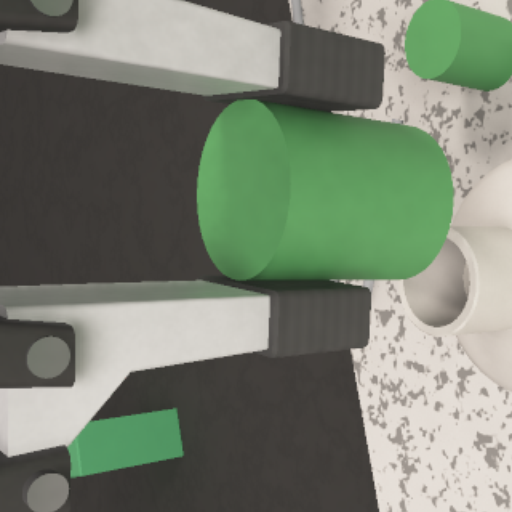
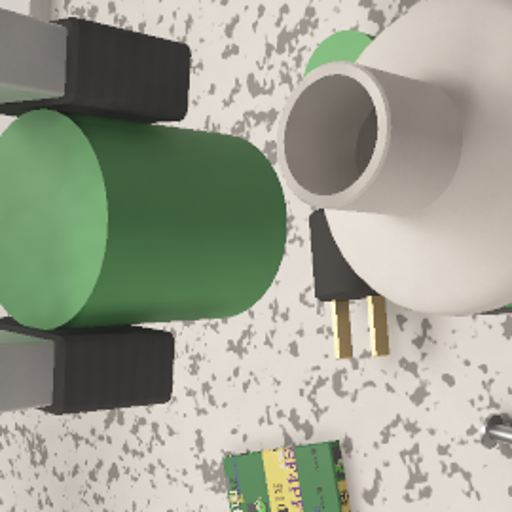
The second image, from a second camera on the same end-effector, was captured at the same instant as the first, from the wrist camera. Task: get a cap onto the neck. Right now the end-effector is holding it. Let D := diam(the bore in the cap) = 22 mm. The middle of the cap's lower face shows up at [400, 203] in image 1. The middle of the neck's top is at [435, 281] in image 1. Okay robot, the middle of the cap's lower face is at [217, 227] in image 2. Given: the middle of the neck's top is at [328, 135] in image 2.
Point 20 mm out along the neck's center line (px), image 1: [356, 284]
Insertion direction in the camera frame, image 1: [0.73, -0.05, 0.68]
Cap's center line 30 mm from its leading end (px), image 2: [45, 221]
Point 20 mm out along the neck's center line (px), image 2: [233, 118]
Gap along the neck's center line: 16.1 mm
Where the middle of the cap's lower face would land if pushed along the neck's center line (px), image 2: [292, 232]
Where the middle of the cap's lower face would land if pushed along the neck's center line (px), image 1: [462, 206]
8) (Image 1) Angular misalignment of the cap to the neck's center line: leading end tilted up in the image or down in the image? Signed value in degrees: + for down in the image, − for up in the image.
1.4
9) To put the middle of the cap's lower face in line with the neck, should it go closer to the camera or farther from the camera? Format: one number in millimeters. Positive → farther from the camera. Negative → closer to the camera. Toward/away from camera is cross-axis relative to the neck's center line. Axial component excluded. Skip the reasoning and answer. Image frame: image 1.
6.8
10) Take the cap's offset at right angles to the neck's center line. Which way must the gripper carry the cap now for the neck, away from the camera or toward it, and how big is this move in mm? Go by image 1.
Away from the camera, 6.8 mm.
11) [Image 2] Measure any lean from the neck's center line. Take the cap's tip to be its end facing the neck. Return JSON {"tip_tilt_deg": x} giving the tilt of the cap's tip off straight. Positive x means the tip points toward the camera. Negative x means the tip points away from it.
{"tip_tilt_deg": -2.2}
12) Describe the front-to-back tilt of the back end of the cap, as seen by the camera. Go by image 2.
Leaning toward the camera
